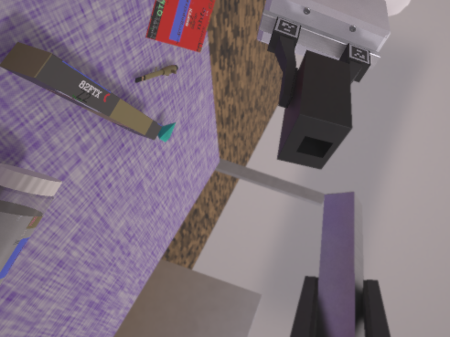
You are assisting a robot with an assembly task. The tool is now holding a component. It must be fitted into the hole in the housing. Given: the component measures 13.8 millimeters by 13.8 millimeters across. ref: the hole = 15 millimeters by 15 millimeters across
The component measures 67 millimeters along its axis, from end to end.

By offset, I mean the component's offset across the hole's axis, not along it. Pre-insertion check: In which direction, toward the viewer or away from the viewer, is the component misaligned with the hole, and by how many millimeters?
Away from the viewer, 1.8 mm
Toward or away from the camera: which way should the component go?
Toward the camera
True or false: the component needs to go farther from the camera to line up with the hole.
False
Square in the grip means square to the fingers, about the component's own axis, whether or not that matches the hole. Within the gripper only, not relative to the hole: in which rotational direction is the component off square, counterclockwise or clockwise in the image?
Counterclockwise
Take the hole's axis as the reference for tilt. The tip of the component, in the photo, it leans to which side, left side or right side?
right
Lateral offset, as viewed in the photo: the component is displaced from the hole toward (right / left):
Right
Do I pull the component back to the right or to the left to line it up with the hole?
left
